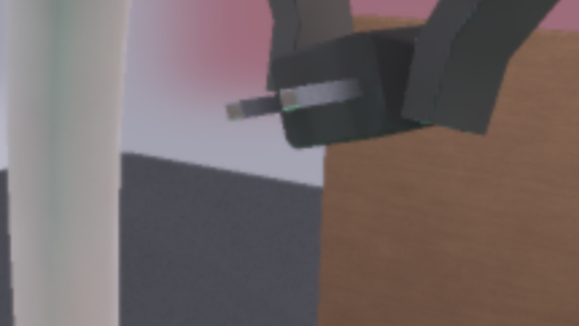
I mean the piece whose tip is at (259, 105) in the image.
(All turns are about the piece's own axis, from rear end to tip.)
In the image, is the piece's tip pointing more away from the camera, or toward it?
Toward
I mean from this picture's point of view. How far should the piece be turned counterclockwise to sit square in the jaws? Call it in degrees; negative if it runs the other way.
-14
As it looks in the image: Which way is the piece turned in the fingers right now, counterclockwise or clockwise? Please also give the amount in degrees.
Counterclockwise, 14 degrees
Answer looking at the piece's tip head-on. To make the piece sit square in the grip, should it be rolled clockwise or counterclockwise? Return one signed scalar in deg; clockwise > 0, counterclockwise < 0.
14
